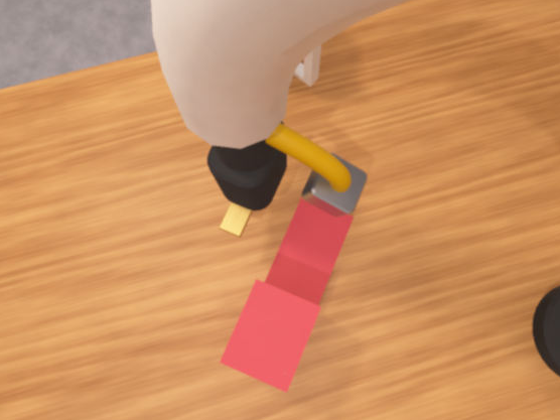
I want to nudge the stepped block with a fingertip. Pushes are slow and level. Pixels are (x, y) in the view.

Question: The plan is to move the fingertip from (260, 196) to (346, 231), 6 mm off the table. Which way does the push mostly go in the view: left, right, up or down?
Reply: right

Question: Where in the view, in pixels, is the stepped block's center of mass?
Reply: (280, 316)

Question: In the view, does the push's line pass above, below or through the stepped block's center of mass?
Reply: Above it

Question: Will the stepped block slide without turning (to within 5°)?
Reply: No.
